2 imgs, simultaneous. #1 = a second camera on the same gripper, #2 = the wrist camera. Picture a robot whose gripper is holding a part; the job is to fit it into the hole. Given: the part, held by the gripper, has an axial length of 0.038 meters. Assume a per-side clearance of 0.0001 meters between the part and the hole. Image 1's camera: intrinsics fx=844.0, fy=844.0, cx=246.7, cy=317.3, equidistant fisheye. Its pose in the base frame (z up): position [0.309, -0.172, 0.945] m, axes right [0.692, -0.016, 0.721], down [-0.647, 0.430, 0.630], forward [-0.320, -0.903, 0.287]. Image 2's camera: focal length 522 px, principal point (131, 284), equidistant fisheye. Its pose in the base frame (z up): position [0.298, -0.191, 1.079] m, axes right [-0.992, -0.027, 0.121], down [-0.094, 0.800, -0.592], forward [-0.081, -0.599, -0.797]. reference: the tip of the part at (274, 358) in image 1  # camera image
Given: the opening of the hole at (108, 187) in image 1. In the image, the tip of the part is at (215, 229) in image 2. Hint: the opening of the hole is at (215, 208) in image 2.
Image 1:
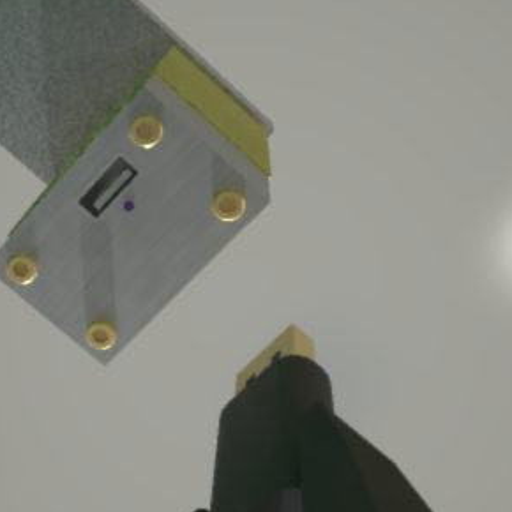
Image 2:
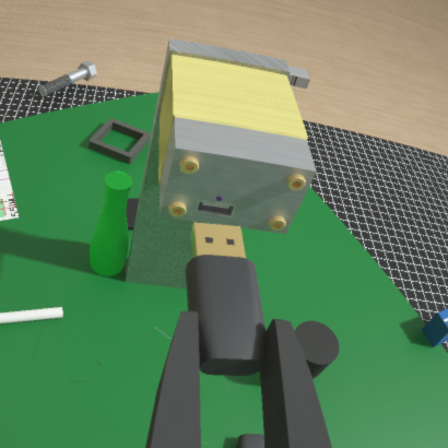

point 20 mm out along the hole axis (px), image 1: (89, 220)
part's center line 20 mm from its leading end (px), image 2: (223, 295)
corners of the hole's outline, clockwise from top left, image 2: (199, 201), (234, 206), (230, 215), (196, 211)
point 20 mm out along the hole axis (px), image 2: (219, 252)
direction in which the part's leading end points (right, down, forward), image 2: [0.01, -0.80, 0.60]
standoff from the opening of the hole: 41 mm
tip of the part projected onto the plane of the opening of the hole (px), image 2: (207, 132)
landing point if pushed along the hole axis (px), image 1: (268, 259)
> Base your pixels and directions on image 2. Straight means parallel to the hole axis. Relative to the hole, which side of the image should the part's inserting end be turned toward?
Right
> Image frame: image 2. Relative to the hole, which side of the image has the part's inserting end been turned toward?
Left
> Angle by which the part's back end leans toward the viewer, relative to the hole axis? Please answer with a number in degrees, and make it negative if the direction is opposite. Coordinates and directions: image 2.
-1
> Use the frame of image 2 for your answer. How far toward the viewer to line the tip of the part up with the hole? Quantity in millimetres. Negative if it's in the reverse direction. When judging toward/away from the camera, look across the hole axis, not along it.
-33
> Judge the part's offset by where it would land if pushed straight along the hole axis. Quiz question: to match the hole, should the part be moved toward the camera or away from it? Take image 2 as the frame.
Away from it
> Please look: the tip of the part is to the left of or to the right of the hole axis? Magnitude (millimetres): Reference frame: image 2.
1 mm left
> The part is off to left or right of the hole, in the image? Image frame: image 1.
Right
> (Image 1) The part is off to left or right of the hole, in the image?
Right
